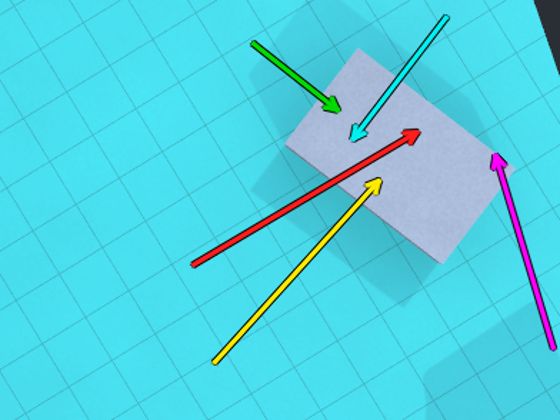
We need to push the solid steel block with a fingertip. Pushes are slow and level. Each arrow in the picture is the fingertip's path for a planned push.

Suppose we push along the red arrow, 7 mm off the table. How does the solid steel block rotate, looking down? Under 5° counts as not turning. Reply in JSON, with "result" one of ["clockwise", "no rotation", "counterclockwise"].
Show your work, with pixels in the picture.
The push goes from [193, 264] to [417, 132].
In the picture, it goes mostly right.
The center of mass is at [398, 157].
The push's line passes above the center of mass.
Pushing right, above the center of mass, turns it clockwise.
Answer: {"result": "clockwise"}
